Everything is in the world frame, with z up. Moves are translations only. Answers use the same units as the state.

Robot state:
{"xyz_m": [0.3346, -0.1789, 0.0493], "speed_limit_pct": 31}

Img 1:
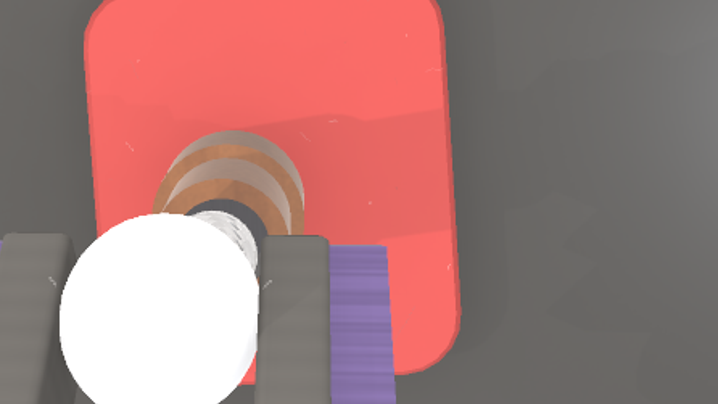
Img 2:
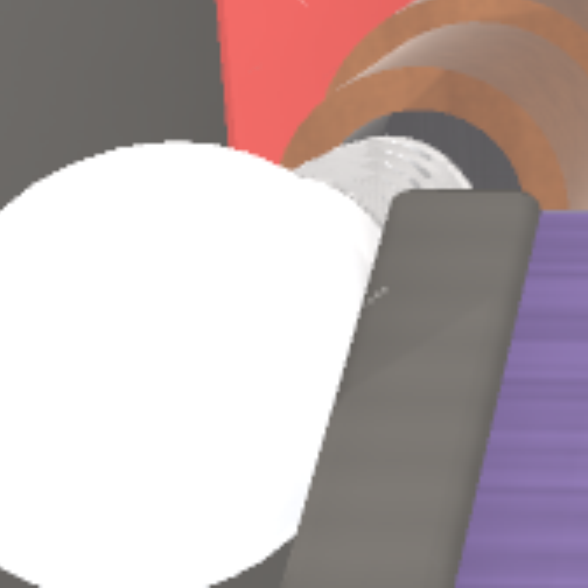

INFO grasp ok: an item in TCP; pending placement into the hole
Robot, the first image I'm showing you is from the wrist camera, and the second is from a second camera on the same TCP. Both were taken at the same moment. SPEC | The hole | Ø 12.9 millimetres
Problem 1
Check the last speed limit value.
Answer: 31%
